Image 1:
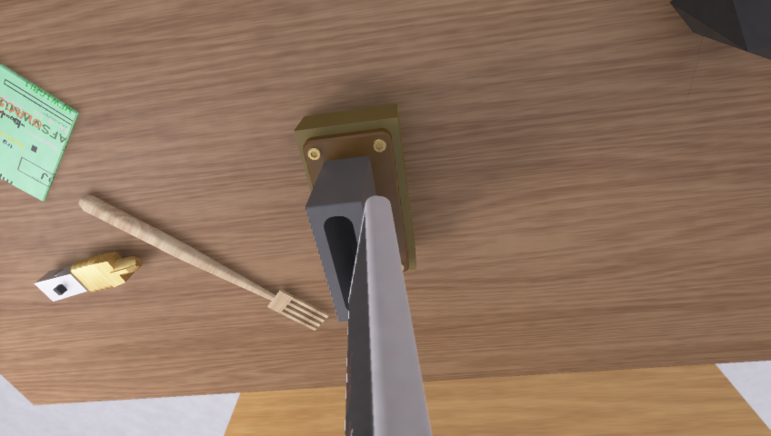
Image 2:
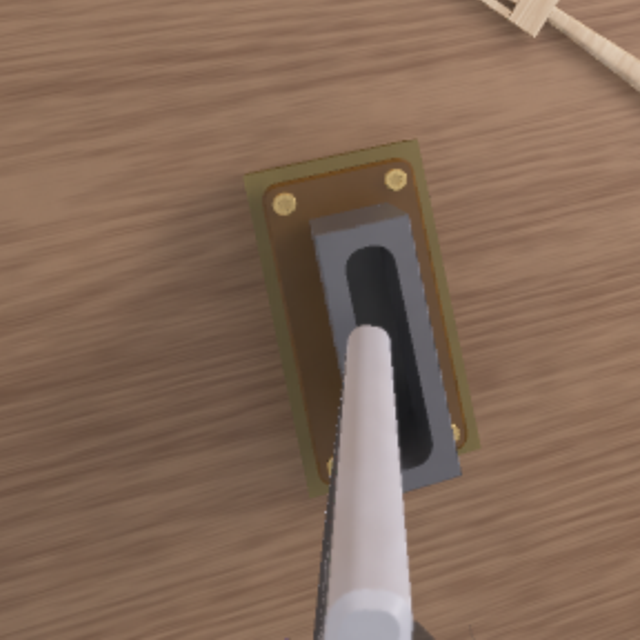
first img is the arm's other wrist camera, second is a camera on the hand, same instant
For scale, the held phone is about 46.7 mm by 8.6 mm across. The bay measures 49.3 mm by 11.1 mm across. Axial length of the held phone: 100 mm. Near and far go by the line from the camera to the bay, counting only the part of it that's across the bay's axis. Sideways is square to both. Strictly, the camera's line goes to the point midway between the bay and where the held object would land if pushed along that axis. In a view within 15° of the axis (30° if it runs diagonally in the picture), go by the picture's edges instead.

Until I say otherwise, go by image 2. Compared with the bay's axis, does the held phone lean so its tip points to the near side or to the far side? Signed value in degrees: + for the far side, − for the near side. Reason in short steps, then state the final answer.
Tip at (356, 435)
50 mm back along its center line: (352, 562)
If it were straight, that would be at (382, 537)
The difference has a component of 11.2 px to the far side
At about 6.41 px/mm, that's 11.2 / 6.41 = 1.7 mm
Its tail end leans asin(1.7 / 50) = 2° that way, so its tip points to the near side
=> -2

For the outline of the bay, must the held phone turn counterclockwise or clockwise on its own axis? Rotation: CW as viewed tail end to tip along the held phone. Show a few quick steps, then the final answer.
Across its tip, its midline runs from (342, 434) to (371, 437)
Matched to the bay, that would run from (342, 439) to (370, 432)
So it's rolled about 19° clockwise
=> Counterclockwise

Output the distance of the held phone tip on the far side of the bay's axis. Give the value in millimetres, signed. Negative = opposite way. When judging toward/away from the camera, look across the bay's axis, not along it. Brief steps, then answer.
Image 2: tip at (356, 435), bay at (389, 357)
Image 1: tip at (368, 252), bay at (348, 268)
Let g be the gap along the axis, d the offset away from image 2's camera, and s the offset to the right in image 2
s ≈ -12.0 mm
In image 2 it looks 10.7 mm out along the axis: 0.25 g + 0.96 d + 0.11 s = 10.7
In image 1 it looks -6.6 mm out along the axis: 0.65 g - 0.68 d + 0.35 s = -6.6
Solving: g = 7.4 mm, d = 10.6 mm
=> +10.6

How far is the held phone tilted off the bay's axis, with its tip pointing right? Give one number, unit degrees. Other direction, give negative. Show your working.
Tip at (356, 435)
50 mm back along its center line: (352, 562)
If it were straight, that would be at (382, 537)
The difference has a component of 37.3 px left
At about 6.79 px/mm, that's 37.3 / 6.79 = 5.5 mm
Its tail end leans asin(5.5 / 50) = 6° that way, so its tip points right
=> +6
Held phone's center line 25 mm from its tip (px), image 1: (370, 298)
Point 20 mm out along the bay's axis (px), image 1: (342, 305)
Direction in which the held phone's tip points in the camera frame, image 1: [-0.07, -0.47, 0.88]
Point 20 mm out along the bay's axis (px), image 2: (401, 380)
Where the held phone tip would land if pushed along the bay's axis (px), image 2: (353, 425)
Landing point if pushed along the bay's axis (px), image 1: (369, 241)
